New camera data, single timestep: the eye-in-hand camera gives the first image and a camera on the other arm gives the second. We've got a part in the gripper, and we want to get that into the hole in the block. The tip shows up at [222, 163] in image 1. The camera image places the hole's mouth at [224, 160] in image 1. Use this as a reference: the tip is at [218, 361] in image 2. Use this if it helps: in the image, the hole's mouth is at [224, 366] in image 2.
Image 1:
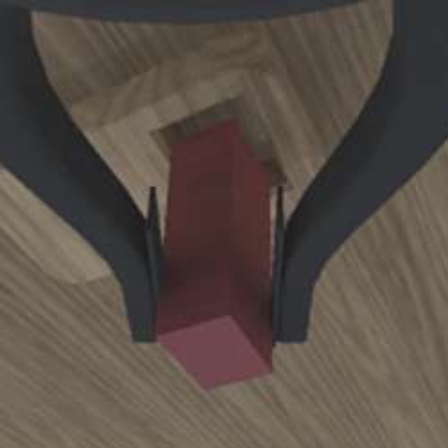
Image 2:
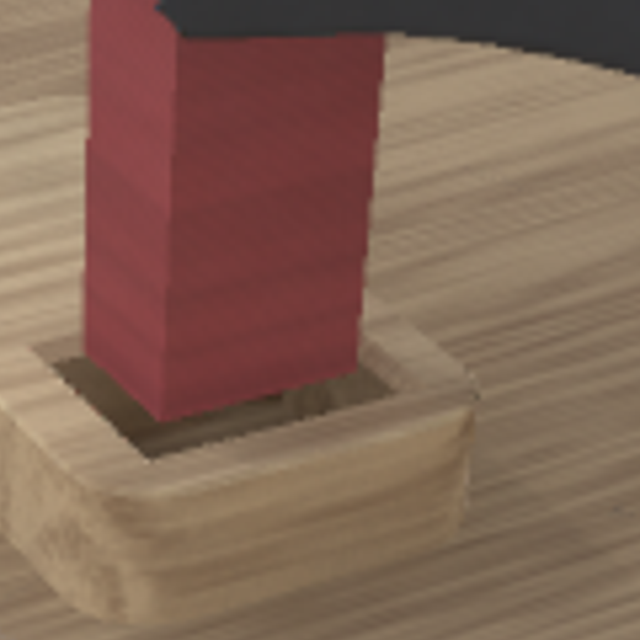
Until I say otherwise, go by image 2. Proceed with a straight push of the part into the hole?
Yes. It's lined up and straight, so guide it straight in.
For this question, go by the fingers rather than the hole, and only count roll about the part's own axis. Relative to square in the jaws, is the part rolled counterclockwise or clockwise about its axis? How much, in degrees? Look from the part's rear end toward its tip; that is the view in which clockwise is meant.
Counterclockwise, 25°
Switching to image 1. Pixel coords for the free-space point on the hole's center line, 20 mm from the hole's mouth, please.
[223, 223]
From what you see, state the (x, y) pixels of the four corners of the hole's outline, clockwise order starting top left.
[156, 134], [243, 97], [288, 185], [209, 214]
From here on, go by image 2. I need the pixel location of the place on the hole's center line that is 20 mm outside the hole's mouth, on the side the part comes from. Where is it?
[237, 151]
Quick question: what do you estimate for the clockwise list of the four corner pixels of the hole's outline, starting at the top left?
[47, 349], [289, 288], [406, 383], [154, 450]
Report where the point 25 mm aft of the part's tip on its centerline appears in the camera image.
[233, 89]
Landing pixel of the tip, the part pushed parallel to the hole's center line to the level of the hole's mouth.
[217, 363]
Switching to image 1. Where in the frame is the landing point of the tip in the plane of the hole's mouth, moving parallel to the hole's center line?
[222, 162]
